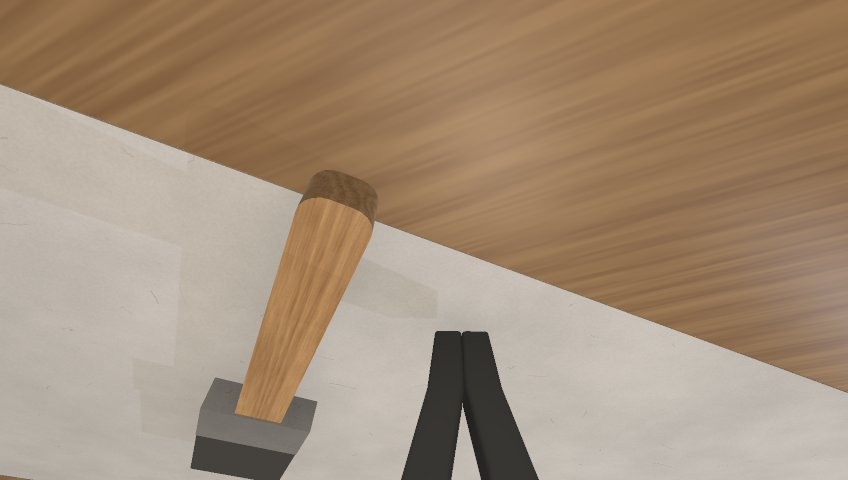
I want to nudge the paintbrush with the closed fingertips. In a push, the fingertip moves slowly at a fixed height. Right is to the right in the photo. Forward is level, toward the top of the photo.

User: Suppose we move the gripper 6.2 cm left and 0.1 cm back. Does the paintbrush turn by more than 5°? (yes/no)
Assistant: yes
